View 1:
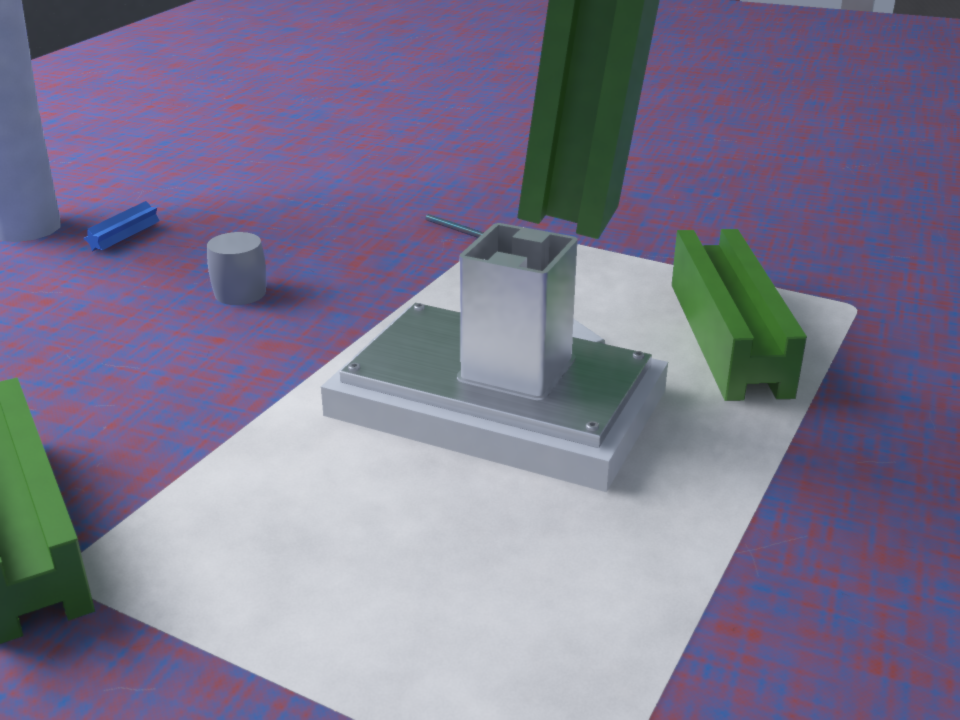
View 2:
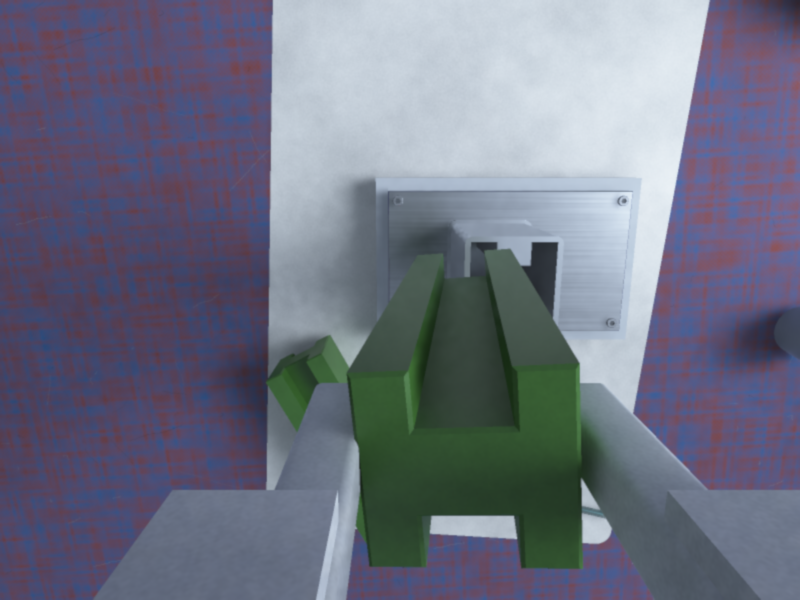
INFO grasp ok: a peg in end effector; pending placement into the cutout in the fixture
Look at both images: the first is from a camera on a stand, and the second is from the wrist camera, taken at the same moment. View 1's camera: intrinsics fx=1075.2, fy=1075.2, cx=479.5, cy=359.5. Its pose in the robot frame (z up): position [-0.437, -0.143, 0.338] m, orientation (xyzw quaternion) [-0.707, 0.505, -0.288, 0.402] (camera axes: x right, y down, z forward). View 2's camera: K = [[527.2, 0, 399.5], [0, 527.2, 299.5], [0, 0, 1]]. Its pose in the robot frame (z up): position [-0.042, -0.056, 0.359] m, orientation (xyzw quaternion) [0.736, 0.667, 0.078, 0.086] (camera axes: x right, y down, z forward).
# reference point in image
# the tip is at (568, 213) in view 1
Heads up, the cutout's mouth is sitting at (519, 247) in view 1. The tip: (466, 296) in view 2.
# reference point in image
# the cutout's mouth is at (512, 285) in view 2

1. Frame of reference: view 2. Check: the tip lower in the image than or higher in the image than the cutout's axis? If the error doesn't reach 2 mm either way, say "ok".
ok
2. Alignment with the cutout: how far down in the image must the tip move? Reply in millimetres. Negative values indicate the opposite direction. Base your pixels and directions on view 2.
-0.5
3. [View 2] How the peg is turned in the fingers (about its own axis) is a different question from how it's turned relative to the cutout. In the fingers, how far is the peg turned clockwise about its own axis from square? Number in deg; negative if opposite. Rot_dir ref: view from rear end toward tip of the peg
-5
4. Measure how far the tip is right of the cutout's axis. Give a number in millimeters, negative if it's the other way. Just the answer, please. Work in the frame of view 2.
-23.8
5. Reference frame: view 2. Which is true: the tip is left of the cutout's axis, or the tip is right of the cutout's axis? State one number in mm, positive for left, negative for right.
23.8
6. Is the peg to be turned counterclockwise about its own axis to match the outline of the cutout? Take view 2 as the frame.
no
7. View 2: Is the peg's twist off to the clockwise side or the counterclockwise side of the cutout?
counterclockwise
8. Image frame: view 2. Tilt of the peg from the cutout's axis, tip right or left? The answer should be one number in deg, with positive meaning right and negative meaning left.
7
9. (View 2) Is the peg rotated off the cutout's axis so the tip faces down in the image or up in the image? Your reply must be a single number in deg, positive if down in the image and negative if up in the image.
0
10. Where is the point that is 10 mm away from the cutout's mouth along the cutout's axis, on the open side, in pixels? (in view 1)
(519, 227)
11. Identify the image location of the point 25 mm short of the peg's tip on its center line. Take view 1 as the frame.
(577, 162)
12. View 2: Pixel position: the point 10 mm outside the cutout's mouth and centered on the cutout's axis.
(517, 289)
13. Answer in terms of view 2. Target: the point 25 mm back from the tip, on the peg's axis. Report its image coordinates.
(466, 311)
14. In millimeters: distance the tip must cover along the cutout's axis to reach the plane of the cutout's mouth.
21.2 mm
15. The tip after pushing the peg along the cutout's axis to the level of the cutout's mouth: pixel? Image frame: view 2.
(460, 286)
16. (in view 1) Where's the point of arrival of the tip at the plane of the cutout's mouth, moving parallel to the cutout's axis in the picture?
(566, 255)
